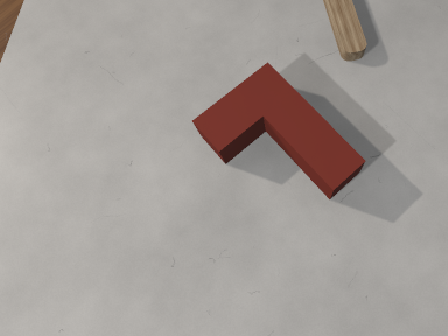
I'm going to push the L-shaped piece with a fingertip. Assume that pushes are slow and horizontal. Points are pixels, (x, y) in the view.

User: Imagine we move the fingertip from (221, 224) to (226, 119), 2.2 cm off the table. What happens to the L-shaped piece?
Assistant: It slides, and turns clockwise by about 30° (seen from above).
